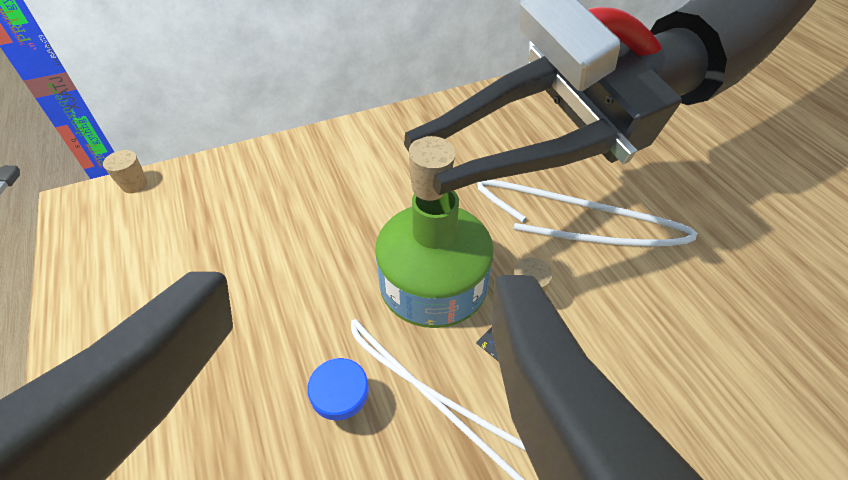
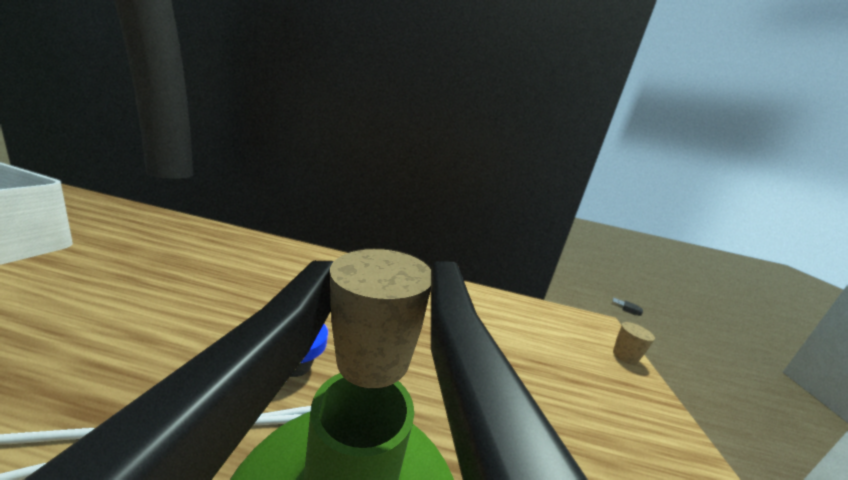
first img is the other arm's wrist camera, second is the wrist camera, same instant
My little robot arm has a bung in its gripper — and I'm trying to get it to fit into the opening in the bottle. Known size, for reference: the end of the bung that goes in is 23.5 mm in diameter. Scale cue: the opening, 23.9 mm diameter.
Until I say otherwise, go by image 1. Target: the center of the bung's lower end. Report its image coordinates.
(429, 187)
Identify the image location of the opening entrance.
(435, 200)
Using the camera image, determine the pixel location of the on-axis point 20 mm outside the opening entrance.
(436, 175)
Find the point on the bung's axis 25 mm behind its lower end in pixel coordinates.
(431, 155)
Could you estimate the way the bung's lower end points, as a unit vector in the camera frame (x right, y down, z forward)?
[-0.05, 0.61, 0.79]
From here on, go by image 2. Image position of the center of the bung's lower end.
(373, 359)
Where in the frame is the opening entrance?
(364, 406)
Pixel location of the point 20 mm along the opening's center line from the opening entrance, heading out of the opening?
(374, 347)
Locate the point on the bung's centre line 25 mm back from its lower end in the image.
(382, 279)
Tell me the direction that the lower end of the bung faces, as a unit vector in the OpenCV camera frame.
[-0.14, 0.92, 0.37]
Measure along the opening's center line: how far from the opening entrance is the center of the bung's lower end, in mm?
12.5 mm
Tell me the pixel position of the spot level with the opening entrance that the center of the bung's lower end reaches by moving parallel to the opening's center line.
(367, 393)
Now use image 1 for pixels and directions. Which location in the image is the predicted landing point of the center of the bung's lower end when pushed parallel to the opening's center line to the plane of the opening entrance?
(429, 202)
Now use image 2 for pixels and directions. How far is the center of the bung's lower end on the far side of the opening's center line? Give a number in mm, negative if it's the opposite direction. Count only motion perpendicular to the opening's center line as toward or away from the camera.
+4.4
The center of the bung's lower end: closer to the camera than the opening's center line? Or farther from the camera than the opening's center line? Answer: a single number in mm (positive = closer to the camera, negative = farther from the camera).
-4.4
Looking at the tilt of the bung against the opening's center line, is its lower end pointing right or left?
right
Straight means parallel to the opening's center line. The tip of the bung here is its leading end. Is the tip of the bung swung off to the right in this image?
Yes.
